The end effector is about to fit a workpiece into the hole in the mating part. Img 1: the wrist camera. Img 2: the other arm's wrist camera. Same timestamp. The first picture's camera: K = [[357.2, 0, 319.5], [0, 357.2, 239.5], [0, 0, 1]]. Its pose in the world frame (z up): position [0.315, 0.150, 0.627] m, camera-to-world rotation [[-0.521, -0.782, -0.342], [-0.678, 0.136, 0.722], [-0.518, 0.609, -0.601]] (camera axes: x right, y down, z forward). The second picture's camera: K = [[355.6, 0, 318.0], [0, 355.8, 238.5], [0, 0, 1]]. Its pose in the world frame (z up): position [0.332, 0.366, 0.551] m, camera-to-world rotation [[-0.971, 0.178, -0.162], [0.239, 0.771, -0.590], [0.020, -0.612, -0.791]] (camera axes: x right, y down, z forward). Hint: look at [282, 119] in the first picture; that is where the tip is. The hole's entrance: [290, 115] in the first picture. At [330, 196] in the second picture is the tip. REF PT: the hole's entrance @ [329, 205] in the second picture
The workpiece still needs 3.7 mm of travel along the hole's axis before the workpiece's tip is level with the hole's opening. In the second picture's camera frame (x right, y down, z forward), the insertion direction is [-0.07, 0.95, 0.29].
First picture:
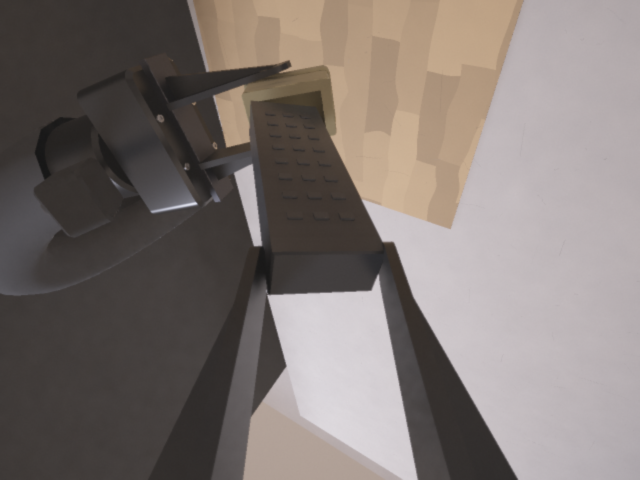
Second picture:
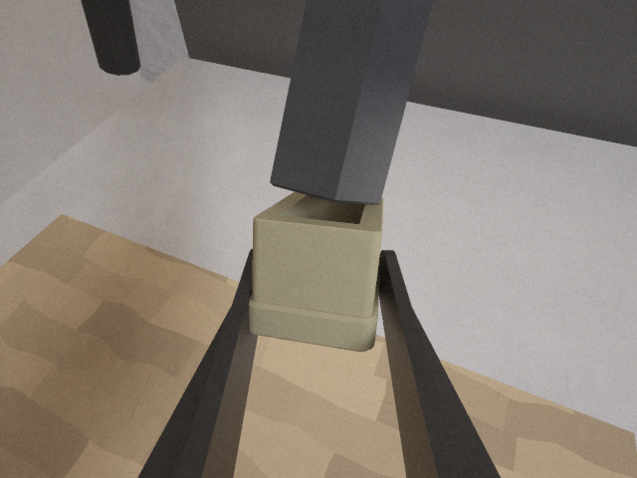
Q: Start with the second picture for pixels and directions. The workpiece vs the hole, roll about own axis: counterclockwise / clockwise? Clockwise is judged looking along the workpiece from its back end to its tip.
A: clockwise
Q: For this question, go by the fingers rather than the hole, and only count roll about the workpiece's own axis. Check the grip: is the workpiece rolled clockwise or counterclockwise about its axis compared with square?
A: clockwise
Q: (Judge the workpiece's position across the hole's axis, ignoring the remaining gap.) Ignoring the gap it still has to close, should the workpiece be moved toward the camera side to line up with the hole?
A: No
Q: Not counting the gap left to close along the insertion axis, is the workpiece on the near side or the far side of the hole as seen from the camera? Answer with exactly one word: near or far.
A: near
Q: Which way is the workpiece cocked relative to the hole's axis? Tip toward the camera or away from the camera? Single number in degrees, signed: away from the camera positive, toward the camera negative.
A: -7
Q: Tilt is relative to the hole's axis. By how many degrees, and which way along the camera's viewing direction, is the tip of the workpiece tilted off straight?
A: 7° toward the camera
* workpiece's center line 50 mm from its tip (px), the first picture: [295, 164]
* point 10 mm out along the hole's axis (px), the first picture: [290, 120]
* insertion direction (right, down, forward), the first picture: [-0.04, -0.57, 0.82]
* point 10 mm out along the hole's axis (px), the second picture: [332, 172]
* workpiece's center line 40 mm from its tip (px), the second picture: [366, 46]
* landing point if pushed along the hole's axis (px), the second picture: [329, 209]
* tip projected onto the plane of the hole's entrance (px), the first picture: [282, 117]
